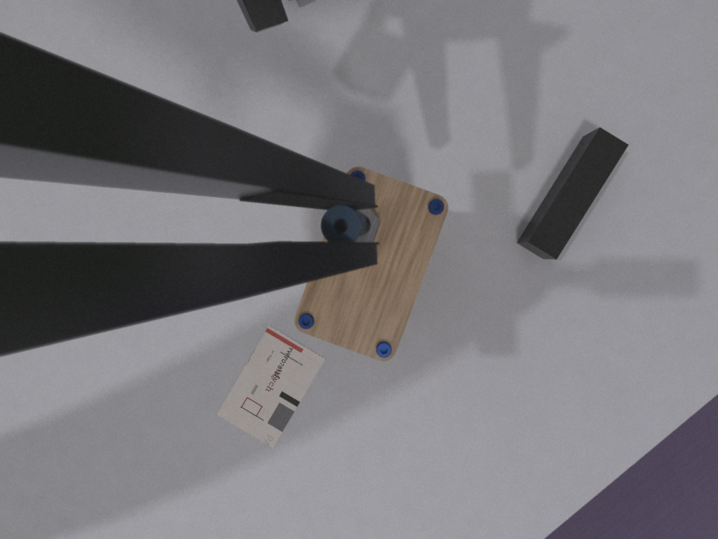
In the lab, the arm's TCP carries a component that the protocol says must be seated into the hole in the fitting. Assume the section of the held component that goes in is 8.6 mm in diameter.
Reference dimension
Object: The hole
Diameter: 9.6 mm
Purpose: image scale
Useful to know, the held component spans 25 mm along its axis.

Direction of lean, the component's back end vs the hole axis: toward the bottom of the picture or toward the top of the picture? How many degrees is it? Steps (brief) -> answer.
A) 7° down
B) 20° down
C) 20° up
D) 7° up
Lower end at (353, 222)
20 mm back along its center line: (343, 225)
If it were straight, that would be at (350, 217)
The difference has a component of 7.8 px toward the bottom of the picture
At about 3.41 px/mm, that's 7.8 / 3.41 = 2.3 mm
Its back end leans asin(2.3 / 20) = 7° that way, so its lower end points toward the top of the picture
So: A
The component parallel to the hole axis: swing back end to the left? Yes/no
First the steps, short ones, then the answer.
Lower end at (353, 222)
20 mm back along its center line: (343, 225)
If it were straight, that would be at (350, 217)
The difference has a component of 7.0 px to the left
At about 3.39 px/mm, that's 7.0 / 3.39 = 2.1 mm
Its back end leans asin(2.1 / 20) = 6° that way, so its lower end points to the right
So: no
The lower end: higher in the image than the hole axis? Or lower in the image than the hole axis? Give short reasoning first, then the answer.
Lower end at (353, 222), hole at (359, 224)
Gap along the axis ≈ 32.6 mm
Pushed straight in, it lands at (356, 227)
Its miss has a component of 3.1 px toward the bottom of the picture
Scale that way ≈ 2.4 px/mm
Offset = 3.1 / 2.4 = 1.3 mm
So: lower
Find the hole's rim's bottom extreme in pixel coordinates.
(359, 236)
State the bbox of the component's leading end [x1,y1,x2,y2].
[341, 209, 366, 234]
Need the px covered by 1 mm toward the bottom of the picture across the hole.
2.4
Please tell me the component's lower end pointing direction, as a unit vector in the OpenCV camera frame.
[0.13, -0.14, 0.98]
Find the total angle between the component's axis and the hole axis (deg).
9
